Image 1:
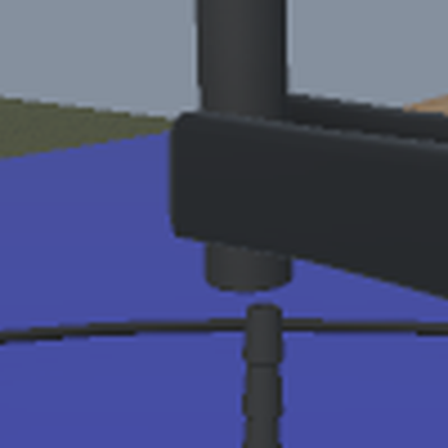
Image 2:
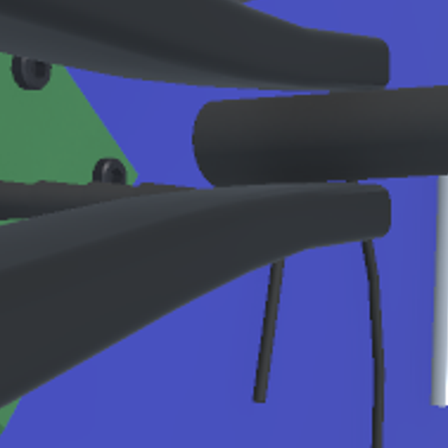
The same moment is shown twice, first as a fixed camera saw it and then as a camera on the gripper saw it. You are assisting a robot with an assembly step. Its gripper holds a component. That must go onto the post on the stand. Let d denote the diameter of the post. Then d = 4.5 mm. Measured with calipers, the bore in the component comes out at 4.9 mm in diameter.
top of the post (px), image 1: (264, 306)
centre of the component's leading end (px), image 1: (249, 281)
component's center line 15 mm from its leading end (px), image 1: (244, 139)
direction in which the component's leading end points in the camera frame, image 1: [0.01, 0.95, 0.31]
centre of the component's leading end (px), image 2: (215, 144)
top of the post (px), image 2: (194, 204)
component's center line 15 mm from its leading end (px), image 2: (352, 136)
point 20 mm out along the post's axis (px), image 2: (373, 207)
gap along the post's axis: 4 mm
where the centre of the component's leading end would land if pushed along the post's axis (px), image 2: (177, 144)
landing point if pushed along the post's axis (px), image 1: (248, 321)

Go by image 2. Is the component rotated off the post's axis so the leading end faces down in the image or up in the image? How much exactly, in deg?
down, 4°

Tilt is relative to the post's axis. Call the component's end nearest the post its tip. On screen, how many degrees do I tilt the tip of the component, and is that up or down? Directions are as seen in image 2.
4°, up

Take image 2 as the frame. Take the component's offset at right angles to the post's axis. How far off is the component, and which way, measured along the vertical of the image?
6 mm toward the top

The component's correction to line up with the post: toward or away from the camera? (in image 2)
Away

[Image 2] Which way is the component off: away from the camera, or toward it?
toward

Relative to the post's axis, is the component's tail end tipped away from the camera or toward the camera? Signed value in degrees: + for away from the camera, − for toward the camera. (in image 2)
0

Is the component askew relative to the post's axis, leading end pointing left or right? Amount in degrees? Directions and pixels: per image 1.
right, 2°

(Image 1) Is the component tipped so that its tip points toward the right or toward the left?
Its tip points toward the right.

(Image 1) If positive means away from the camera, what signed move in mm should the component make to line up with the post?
+7 mm
